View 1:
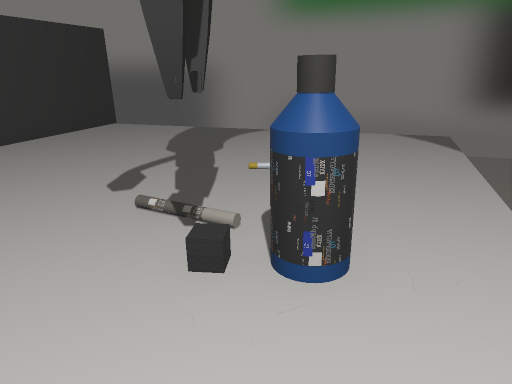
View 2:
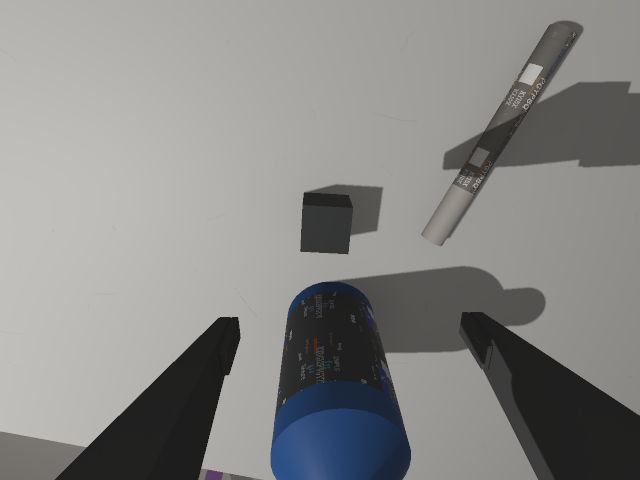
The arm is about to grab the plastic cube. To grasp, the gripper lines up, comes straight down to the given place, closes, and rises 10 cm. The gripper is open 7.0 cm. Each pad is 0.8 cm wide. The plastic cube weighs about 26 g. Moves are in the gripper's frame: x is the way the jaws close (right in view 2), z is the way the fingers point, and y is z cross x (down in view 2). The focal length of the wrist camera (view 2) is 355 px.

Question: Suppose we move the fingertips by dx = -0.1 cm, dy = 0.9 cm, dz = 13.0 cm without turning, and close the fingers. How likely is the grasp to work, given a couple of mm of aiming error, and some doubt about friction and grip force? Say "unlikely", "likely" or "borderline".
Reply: likely

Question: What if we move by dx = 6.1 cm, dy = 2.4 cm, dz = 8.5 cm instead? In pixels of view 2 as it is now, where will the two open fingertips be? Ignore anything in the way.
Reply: (380, 268) and (503, 266)
